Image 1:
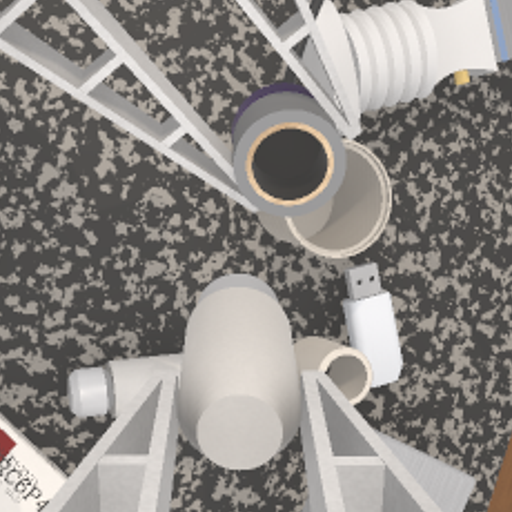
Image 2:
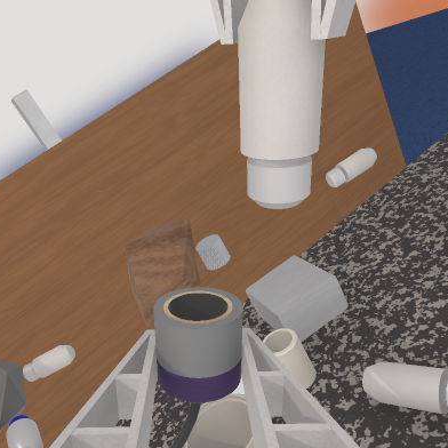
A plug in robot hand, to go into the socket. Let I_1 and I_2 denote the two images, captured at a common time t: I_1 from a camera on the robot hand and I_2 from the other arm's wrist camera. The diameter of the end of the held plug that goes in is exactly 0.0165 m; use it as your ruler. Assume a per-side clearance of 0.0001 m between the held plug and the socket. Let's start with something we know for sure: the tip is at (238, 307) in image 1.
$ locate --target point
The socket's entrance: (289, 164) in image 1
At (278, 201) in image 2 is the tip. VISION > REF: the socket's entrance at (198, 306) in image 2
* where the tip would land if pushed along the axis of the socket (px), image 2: (273, 291)
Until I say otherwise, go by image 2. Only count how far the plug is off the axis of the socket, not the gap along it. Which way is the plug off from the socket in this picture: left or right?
right
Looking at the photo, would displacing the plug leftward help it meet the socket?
Yes
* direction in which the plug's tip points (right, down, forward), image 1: [0.03, -0.33, 0.94]
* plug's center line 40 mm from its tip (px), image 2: (281, 34)
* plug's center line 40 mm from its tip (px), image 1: (239, 403)
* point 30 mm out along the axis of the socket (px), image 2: (196, 200)
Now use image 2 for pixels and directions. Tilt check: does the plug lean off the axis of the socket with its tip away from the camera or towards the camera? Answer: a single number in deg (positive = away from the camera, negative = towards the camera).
6
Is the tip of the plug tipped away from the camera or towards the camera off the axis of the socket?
away
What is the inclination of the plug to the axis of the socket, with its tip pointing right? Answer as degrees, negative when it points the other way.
3
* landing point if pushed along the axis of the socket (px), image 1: (235, 250)
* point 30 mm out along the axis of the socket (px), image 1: (302, 218)
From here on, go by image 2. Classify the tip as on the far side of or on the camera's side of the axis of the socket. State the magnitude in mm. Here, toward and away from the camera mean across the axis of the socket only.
far side, 11 mm
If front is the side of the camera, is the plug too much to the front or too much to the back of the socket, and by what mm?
Too much to the back, 11 mm.
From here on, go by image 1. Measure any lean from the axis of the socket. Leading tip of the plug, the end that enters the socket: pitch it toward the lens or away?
Toward the lens
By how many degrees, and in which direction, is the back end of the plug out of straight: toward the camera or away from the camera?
7°, toward the camera
